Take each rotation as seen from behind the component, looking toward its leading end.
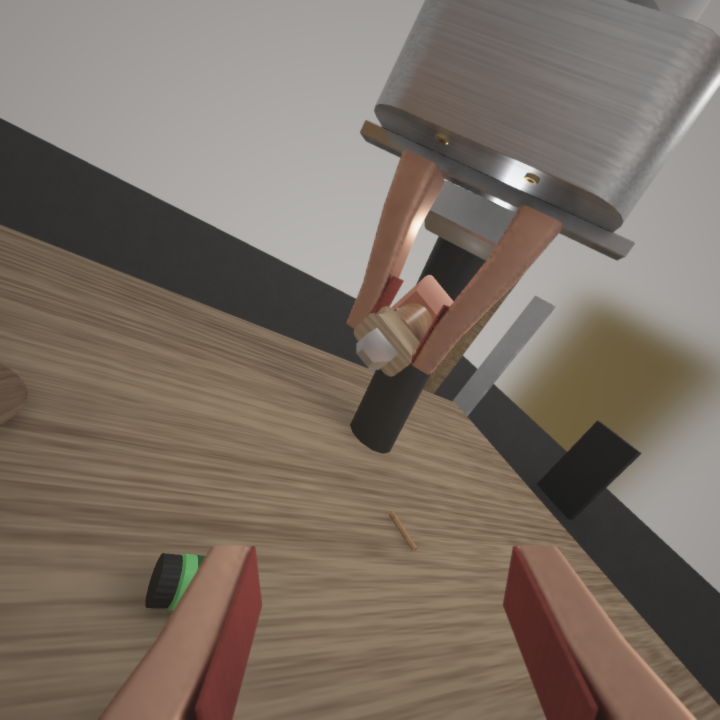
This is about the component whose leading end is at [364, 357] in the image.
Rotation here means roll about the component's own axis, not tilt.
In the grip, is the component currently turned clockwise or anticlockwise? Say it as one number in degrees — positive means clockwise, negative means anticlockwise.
-21
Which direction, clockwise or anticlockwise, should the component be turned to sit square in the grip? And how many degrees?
clockwise, 21°
